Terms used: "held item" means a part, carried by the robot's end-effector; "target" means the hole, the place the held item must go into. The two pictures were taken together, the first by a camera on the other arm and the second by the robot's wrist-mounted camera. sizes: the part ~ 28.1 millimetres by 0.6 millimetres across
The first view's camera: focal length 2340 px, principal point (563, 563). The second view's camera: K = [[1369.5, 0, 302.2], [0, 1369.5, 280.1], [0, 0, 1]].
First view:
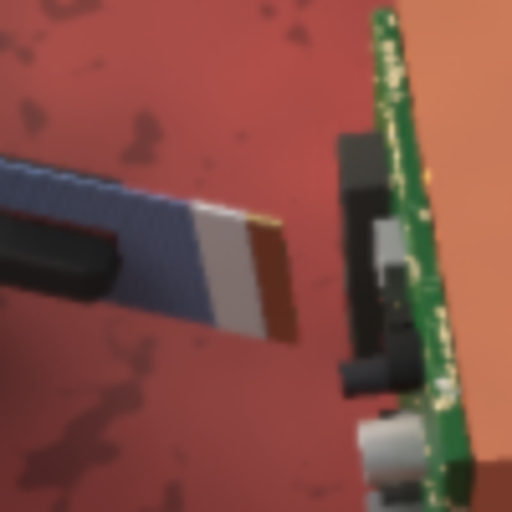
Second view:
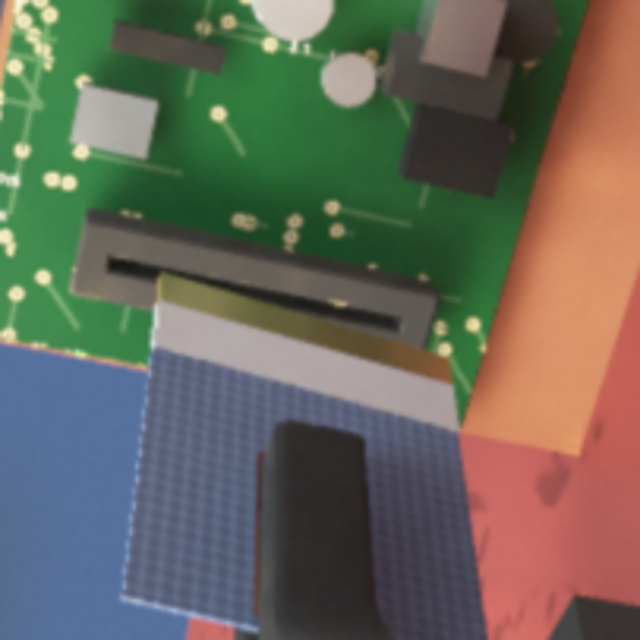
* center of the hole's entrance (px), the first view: (344, 257)
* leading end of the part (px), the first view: (291, 287)
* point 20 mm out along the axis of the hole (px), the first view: (164, 276)
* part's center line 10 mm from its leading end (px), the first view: (205, 268)
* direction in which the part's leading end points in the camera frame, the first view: [0.97, 0.22, -0.05]
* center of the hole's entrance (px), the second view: (258, 295)
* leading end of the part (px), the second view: (307, 318)
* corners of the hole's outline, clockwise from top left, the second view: (110, 257), (403, 318), (400, 331), (107, 270)
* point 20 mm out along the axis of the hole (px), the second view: (279, 365)
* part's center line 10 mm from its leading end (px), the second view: (309, 391)
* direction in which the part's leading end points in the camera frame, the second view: [-0.01, -0.61, 0.79]
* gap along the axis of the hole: 6.2 mm
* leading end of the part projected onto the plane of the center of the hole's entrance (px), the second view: (300, 298)
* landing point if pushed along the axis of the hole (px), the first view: (346, 281)
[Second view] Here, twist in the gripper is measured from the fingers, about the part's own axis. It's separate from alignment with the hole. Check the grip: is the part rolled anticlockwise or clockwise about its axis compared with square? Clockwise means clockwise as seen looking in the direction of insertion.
clockwise
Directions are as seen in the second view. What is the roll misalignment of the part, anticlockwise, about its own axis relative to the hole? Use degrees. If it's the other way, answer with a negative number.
-6
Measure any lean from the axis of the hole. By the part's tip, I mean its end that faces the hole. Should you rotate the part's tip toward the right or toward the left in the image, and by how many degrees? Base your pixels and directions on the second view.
Toward the left, 12°
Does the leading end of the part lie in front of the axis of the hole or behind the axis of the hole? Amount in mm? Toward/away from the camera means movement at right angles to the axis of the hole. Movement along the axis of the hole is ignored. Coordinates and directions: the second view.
1.7 mm behind
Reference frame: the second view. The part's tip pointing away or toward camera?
toward
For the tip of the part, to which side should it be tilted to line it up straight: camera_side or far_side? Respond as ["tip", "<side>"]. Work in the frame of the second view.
["tip", "far_side"]
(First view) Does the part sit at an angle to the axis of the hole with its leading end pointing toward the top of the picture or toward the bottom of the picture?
down
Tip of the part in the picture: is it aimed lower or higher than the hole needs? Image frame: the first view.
lower
